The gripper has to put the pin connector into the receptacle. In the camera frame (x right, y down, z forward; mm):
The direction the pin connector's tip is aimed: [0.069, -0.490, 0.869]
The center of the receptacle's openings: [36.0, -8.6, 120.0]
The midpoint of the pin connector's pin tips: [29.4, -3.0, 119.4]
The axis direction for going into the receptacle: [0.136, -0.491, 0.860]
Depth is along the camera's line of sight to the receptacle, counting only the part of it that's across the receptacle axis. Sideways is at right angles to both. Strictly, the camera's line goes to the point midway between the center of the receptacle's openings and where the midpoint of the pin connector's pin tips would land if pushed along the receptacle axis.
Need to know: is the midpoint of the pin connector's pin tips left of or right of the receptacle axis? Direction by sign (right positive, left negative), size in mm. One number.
-7.2
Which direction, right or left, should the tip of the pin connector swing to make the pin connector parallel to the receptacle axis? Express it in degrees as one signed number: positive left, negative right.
-4
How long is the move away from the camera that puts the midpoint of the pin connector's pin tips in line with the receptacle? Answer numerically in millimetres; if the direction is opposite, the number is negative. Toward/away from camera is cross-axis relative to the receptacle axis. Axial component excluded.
-2.4
